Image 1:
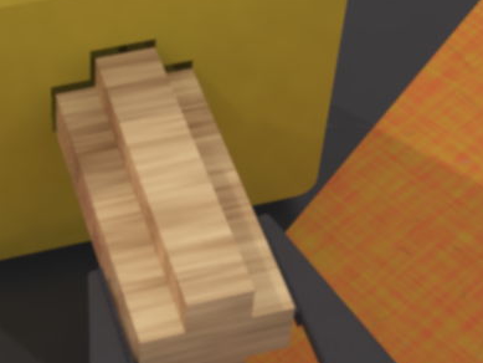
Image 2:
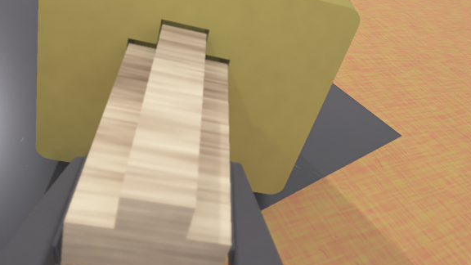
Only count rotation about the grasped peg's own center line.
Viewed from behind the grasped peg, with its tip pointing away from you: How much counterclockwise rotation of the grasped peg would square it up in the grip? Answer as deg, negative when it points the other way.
10
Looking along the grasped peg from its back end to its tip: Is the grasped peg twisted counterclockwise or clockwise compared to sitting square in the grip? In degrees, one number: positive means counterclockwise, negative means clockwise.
-10
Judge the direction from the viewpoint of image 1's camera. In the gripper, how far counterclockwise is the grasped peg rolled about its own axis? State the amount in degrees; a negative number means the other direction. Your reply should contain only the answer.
-10
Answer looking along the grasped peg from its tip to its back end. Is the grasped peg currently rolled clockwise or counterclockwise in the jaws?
counterclockwise
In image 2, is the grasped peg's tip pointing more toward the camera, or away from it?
away
